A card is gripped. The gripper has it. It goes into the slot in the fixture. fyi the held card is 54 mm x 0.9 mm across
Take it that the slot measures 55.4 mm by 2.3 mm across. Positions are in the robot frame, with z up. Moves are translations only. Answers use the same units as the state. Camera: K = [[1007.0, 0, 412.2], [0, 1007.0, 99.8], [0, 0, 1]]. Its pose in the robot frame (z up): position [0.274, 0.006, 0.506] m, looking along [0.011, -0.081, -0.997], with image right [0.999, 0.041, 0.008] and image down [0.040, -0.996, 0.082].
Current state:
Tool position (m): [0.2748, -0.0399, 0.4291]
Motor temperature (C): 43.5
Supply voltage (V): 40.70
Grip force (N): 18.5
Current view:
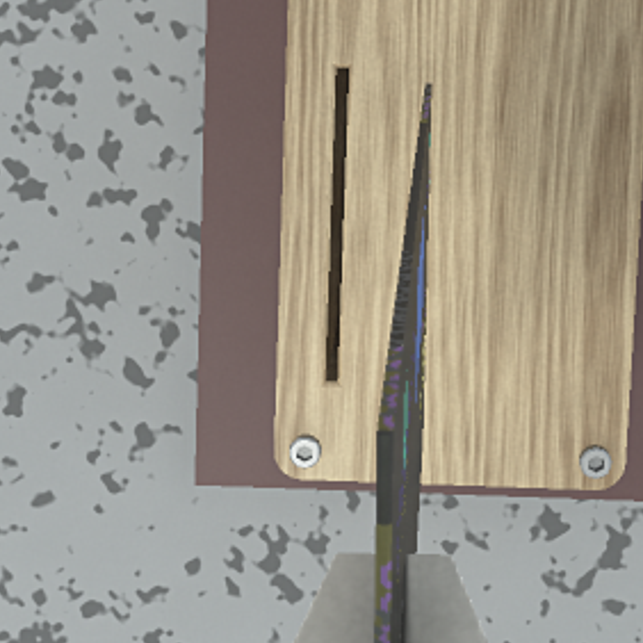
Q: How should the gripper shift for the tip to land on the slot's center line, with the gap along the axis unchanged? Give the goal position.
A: [0.2603, -0.0410, 0.4291]

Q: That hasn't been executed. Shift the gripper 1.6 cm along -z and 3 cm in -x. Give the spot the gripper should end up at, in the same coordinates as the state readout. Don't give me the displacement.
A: [0.2448, -0.0399, 0.4131]
